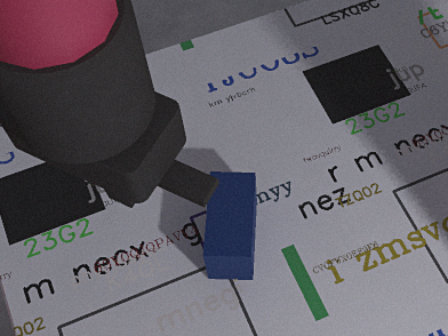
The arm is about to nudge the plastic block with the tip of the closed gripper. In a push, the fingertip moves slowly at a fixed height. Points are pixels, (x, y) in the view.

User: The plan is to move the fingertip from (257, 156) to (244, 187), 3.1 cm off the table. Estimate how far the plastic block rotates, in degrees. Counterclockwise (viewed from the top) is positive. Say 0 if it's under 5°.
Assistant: 0
